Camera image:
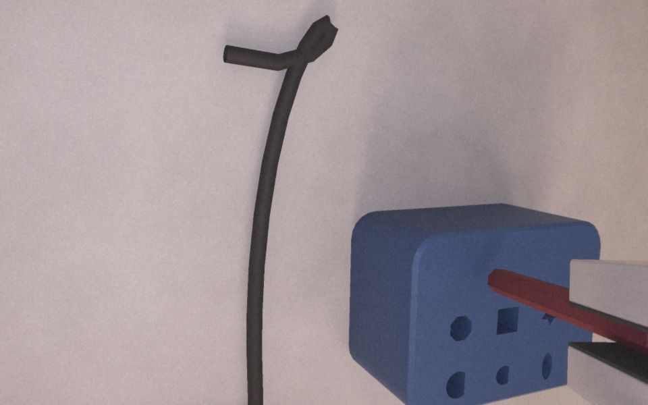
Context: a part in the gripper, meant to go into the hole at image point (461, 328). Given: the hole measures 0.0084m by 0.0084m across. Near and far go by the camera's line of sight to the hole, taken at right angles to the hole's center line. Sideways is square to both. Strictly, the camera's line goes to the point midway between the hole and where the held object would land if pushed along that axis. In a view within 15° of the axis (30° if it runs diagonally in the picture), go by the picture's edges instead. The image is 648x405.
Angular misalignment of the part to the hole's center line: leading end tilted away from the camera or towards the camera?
away

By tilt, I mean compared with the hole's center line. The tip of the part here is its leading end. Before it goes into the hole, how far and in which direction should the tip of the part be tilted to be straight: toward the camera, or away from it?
21.6° toward the camera

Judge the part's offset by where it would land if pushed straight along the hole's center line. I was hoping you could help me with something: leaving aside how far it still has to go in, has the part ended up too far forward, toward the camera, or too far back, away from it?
back

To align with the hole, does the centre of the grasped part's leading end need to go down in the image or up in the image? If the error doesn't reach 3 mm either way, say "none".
down

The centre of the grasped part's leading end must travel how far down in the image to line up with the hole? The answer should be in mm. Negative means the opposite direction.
19.4

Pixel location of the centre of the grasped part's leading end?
[498, 280]

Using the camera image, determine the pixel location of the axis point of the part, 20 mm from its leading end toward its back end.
[524, 289]

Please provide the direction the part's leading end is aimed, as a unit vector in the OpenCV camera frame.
[-0.07, 0.00, 1.00]

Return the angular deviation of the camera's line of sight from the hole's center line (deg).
42.3

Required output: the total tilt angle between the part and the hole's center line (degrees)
21.6
